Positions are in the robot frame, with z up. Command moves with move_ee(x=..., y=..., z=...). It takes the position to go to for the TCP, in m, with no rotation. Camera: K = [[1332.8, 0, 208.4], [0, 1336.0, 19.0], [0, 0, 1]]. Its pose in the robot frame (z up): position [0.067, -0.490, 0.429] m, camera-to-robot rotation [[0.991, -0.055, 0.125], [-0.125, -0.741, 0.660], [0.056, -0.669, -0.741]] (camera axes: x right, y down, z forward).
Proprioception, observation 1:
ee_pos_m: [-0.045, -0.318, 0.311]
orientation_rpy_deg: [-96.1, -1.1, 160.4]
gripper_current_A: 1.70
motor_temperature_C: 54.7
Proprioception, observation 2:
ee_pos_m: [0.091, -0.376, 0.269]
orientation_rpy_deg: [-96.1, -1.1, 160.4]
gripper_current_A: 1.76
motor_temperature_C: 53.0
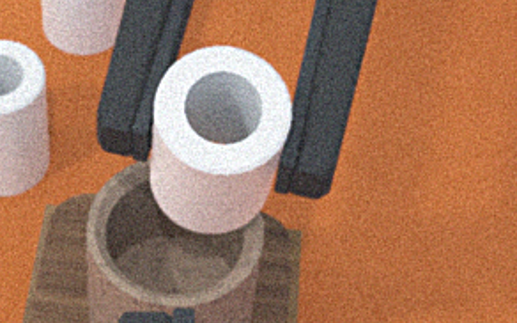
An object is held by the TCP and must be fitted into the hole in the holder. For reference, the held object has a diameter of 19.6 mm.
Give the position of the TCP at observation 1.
[-0.045, -0.318, 0.311]
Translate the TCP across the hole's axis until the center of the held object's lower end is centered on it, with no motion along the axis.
move_ee(x=0.086, y=-0.377, z=0.269)
